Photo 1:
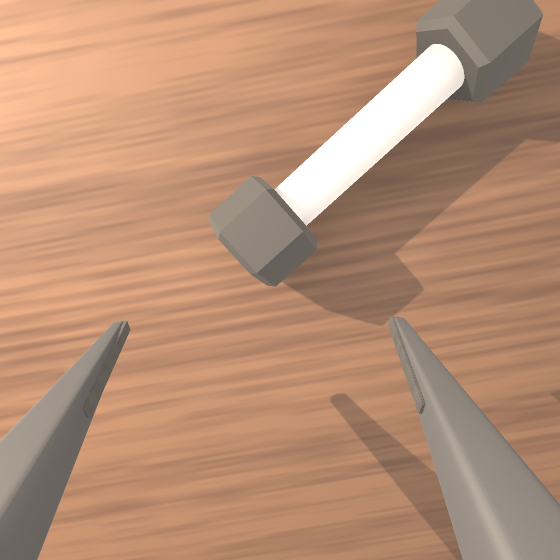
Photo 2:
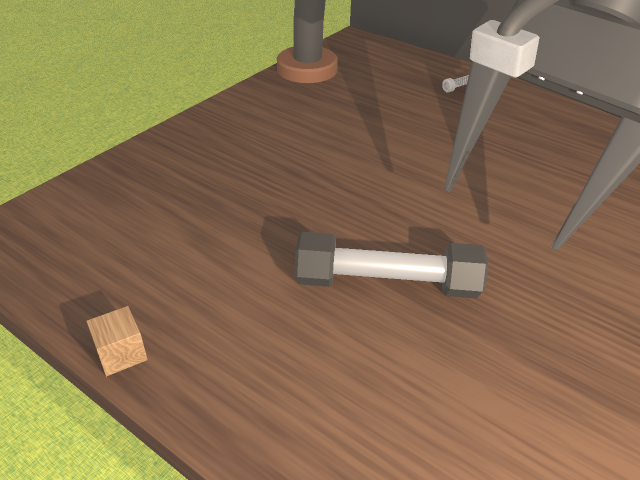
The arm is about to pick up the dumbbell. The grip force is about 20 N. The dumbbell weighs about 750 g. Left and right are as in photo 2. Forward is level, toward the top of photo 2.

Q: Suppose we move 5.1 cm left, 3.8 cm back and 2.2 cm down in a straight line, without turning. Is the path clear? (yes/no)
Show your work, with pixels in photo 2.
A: Path of the gripper's tip: (497, 218) to (442, 265)
Height above the table: 6.2 cm to 4.0 cm
Nothing is in the way.
Answer: yes
